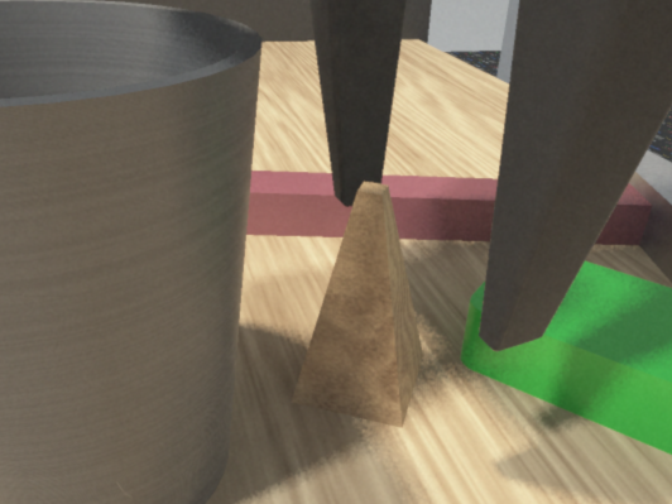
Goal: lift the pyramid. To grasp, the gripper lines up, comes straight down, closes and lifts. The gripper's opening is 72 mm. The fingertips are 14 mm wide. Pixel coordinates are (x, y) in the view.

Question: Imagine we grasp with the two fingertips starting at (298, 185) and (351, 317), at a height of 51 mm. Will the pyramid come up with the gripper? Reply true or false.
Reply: false
